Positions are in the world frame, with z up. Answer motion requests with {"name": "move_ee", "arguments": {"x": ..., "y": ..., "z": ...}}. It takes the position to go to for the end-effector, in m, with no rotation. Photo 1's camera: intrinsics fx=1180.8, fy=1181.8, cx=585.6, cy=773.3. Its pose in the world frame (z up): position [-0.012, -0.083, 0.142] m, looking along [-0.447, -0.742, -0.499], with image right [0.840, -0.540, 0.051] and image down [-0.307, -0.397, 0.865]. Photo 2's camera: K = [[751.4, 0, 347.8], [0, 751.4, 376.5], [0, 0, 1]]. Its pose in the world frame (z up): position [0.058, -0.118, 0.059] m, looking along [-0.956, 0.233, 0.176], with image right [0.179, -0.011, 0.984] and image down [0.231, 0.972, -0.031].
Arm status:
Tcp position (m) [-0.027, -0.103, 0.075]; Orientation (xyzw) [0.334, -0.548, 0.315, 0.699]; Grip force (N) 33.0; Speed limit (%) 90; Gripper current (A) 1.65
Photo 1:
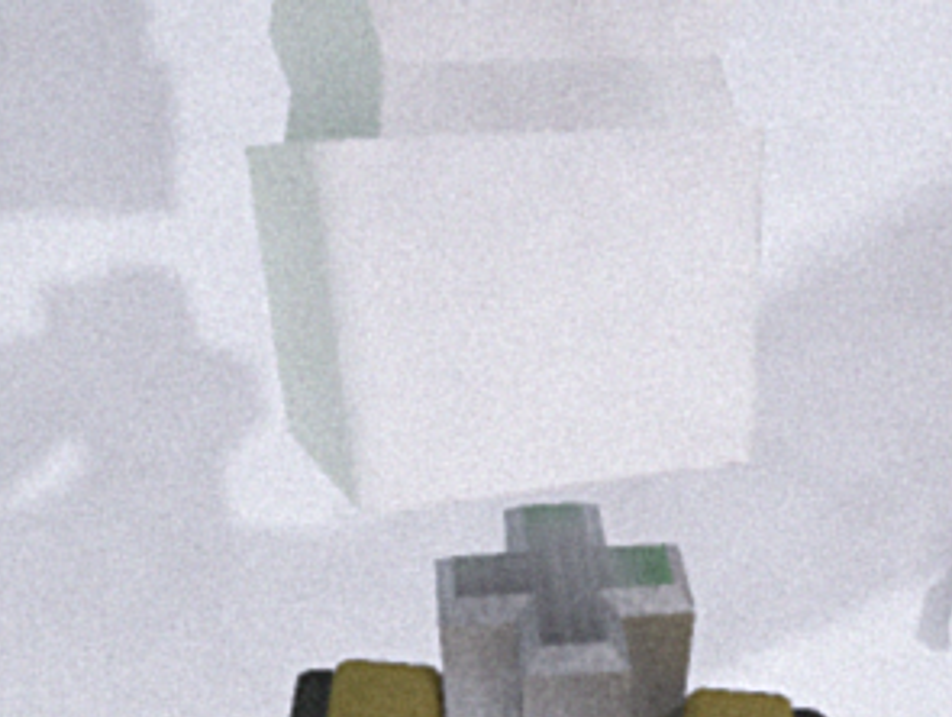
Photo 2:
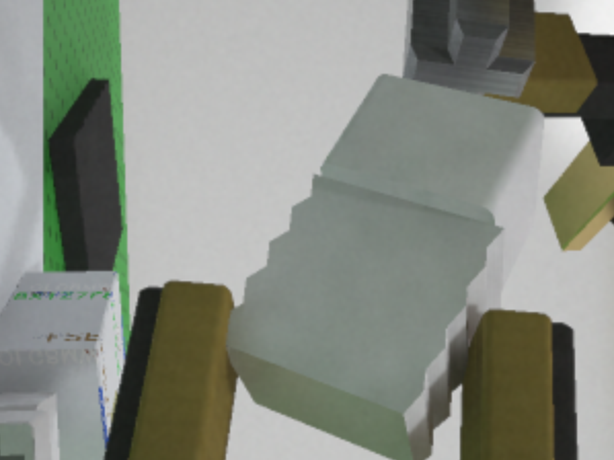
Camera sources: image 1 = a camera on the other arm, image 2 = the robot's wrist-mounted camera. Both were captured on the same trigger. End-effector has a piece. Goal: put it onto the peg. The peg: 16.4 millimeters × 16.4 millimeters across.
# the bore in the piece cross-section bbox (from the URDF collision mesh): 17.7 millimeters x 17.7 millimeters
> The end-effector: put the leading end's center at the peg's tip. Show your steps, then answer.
Now at [-0.027, -0.103, 0.075]
Move by [-0.003, -0.010, 0.001]
x: -0.027 - 0.003 = -0.030
y: -0.103 - 0.010 = -0.113
z: 0.075 + 0.001 = 0.076
Answer: {"name": "move_ee", "arguments": {"x": -0.030, "y": -0.113, "z": 0.076}}
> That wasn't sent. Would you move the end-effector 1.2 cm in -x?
{"name": "move_ee", "arguments": {"x": -0.039, "y": -0.103, "z": 0.075}}
